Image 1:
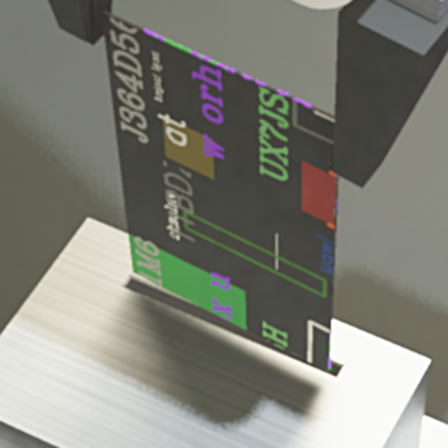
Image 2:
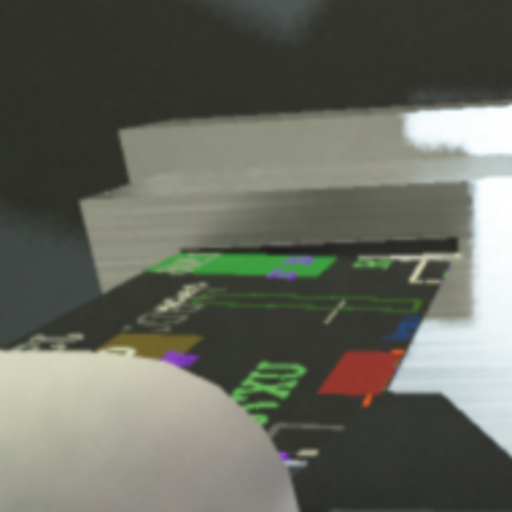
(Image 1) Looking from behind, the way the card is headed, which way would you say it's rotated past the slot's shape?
Clockwise.

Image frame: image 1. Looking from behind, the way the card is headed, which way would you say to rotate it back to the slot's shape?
Counterclockwise.

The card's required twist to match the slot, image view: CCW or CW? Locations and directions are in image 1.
CCW
